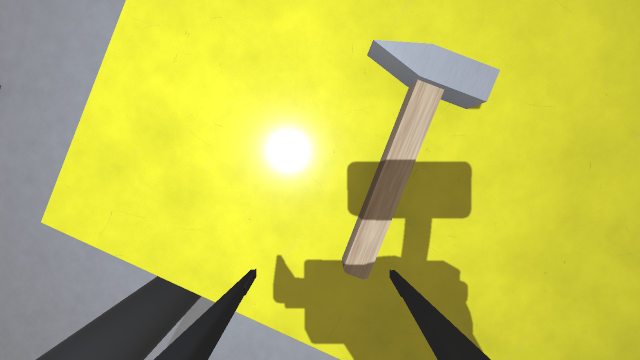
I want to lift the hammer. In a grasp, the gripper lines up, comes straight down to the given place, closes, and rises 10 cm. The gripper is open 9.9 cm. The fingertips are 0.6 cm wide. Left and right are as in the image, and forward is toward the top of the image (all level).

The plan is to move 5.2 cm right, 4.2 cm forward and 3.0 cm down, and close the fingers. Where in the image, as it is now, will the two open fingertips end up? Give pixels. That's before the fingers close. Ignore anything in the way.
(325, 209) and (441, 209)

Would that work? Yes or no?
No

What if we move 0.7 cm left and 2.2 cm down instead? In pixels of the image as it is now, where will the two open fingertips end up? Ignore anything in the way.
(255, 259) and (373, 260)

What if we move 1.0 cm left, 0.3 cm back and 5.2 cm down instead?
(262, 249) and (363, 250)

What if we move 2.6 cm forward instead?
(255, 237) and (390, 238)

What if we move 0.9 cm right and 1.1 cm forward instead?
(268, 258) and (402, 259)

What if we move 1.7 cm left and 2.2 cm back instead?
(235, 300) and (366, 302)

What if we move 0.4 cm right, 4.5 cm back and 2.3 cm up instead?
(254, 353) and (404, 355)

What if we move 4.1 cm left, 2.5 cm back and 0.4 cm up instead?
(200, 307) and (333, 308)
